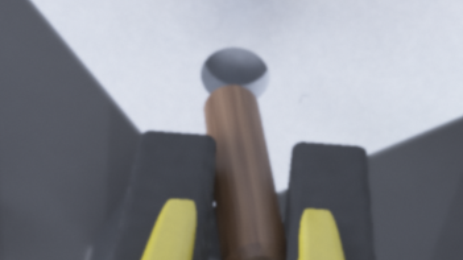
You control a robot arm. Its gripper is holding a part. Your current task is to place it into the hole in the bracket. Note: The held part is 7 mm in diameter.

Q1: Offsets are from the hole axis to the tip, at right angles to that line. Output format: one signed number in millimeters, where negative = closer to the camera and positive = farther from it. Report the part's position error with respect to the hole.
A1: -2
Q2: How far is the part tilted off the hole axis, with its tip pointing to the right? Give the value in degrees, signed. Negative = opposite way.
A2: -9
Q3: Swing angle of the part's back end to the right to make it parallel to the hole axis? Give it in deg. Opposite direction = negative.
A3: -9
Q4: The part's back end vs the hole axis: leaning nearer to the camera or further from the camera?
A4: Nearer
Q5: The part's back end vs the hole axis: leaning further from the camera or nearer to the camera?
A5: Nearer
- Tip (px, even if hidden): [230, 104]
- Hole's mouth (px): [235, 76]
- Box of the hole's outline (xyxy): [200, 47, 269, 104]
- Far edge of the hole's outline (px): [231, 104]
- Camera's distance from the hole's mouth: 12.2 cm
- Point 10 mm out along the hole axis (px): [230, 121]
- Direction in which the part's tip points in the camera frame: [-0.12, -0.62, 0.78]
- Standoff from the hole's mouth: 9 mm
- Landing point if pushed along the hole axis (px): [234, 65]
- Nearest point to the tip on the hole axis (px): [230, 116]
